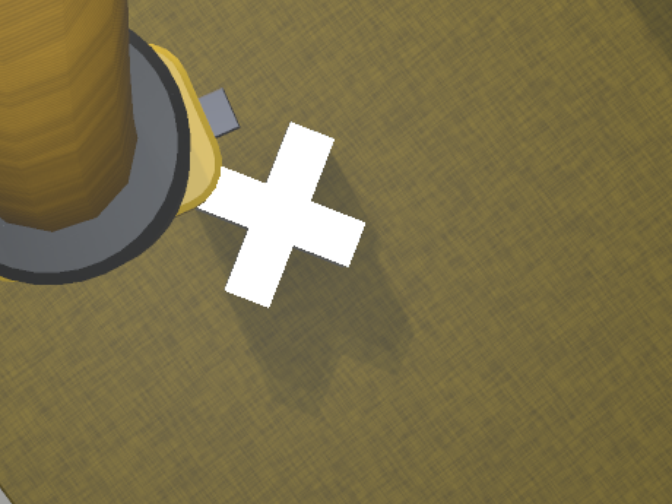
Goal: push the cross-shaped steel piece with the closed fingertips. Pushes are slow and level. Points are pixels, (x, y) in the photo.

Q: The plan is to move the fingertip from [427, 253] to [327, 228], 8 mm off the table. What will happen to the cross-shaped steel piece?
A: It slides along with almost no turn.
